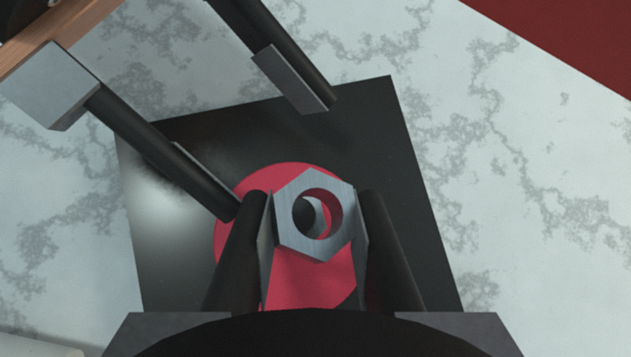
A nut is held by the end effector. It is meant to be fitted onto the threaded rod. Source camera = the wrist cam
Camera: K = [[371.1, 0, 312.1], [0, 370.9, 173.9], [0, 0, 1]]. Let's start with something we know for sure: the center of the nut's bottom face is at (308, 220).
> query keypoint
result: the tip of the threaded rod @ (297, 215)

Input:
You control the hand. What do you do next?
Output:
Swing the nut's upper end 7 deg left and 4 deg toward the bottom of the picture, pivoting on its lower end. Move the nut 2.4 mm left and 3.4 mm toward the top of the picture. Then push it straight on.
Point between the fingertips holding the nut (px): (312, 219)
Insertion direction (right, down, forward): [-0.10, 0.20, 0.97]
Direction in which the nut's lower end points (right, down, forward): [-0.23, 0.26, 0.94]
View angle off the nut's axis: 15 deg
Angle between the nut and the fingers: 40 deg

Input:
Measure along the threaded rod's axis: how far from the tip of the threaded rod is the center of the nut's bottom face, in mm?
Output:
Can't tell exactly when looking along the axis: probably 14 to 30 mm. A side view would help.
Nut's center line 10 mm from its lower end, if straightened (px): (311, 217)
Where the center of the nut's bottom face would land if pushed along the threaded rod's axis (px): (303, 224)
